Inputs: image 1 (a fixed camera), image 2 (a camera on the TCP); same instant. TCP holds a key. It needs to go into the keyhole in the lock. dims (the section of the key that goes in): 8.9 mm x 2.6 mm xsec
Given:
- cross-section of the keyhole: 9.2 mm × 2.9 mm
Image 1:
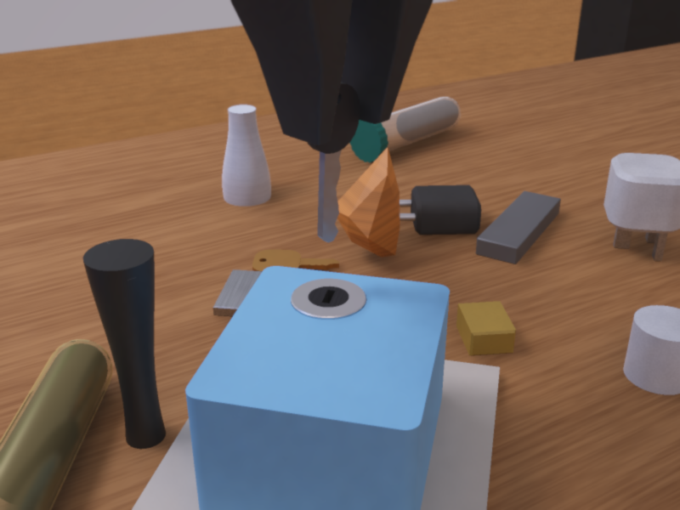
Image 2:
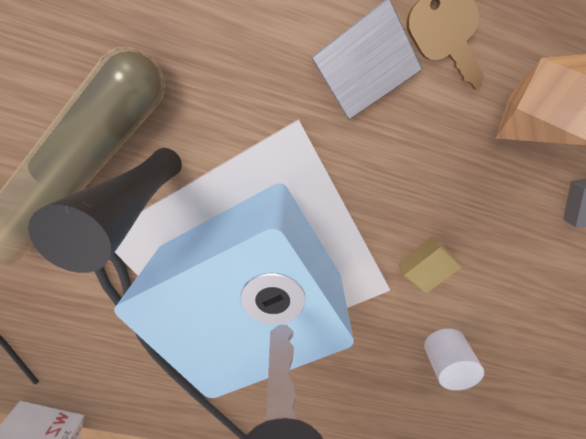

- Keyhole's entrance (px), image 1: [328, 296]
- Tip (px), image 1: [328, 240]
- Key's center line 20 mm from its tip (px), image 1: [330, 188]
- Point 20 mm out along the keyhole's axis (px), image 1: [328, 247]
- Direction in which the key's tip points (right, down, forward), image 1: [-0.04, 0.89, 0.45]
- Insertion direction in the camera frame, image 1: [0.00, 0.88, 0.47]
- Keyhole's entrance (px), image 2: [272, 300]
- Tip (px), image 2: [282, 327]
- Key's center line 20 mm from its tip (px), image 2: [282, 376]
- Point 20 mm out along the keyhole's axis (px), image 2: [269, 337]
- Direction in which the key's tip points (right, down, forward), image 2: [-0.04, -0.48, 0.88]
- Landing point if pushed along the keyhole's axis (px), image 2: [284, 292]
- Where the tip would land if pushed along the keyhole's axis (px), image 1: [328, 287]

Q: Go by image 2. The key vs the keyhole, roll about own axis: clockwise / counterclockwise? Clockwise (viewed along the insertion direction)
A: Clockwise

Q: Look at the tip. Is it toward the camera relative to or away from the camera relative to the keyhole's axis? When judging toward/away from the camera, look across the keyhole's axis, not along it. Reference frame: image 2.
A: Toward

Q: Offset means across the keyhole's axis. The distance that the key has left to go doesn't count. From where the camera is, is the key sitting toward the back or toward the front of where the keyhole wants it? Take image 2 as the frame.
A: front

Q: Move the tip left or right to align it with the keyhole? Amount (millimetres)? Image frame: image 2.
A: 4.7 mm left

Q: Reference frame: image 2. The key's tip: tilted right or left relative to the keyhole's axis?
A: Left
